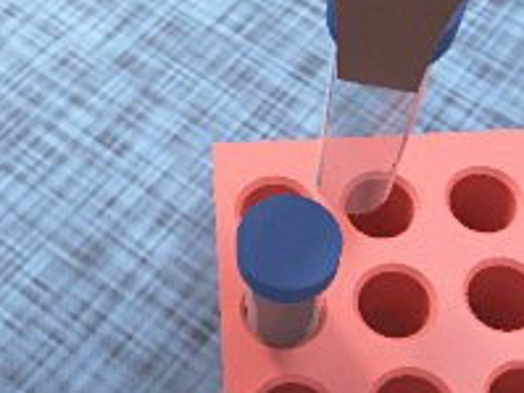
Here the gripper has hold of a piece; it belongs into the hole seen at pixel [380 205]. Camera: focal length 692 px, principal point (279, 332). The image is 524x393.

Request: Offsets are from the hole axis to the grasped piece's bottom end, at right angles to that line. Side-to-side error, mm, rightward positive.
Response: -10 mm
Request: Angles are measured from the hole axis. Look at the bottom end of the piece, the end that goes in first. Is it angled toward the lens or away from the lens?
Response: away
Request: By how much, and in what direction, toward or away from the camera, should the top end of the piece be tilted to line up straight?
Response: 5° away from the camera
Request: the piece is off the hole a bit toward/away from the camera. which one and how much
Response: toward, 8 mm
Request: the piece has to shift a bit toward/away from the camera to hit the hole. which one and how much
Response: away, 8 mm
